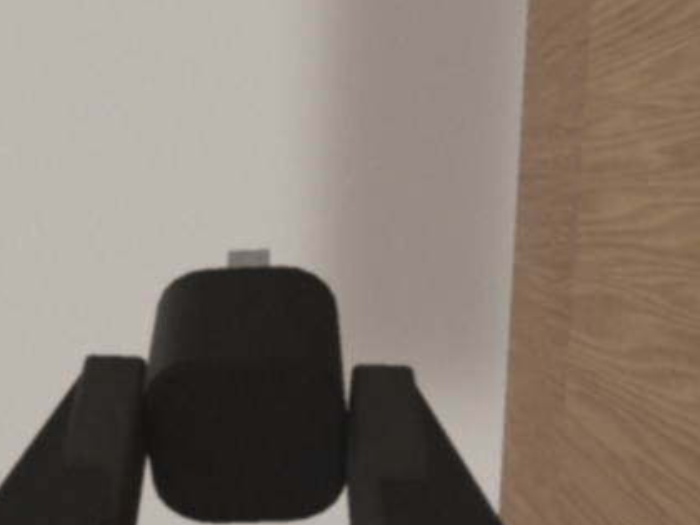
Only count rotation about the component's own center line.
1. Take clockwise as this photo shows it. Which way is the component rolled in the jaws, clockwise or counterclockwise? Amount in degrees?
5 deg counterclockwise
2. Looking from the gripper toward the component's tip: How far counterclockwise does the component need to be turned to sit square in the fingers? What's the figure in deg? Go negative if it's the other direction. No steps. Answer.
-5
